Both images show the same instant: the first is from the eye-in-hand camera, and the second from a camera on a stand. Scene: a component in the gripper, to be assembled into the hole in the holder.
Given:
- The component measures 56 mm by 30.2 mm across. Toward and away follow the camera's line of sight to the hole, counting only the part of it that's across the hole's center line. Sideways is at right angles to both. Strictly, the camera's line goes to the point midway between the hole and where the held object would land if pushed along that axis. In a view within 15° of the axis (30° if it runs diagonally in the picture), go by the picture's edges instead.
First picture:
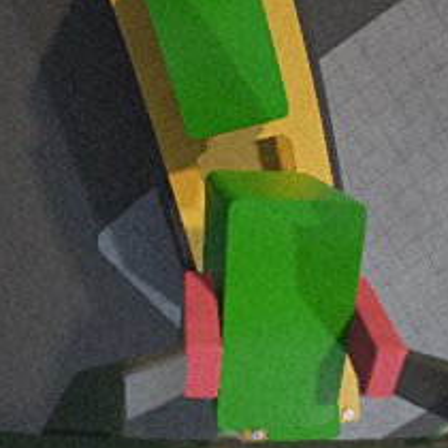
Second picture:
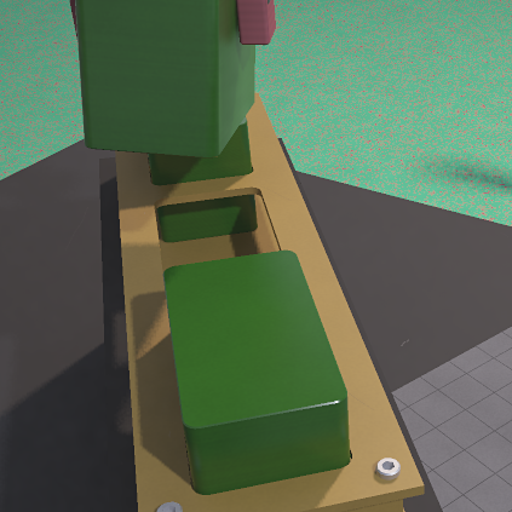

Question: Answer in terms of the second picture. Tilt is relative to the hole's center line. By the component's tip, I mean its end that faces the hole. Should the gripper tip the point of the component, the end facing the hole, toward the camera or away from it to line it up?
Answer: Away from it
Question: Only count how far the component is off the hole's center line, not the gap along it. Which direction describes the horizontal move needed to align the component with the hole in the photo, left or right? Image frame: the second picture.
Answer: Right
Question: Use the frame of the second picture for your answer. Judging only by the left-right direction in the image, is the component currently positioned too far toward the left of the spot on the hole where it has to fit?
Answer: Yes
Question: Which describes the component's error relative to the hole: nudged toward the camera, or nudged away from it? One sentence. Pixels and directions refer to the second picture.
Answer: It's nudged away from the camera.
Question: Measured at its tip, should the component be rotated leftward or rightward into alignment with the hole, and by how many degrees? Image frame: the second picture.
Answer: Rightward, 6.5°
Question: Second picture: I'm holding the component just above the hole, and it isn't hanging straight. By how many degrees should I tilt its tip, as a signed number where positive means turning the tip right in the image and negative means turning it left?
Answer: 6.5°
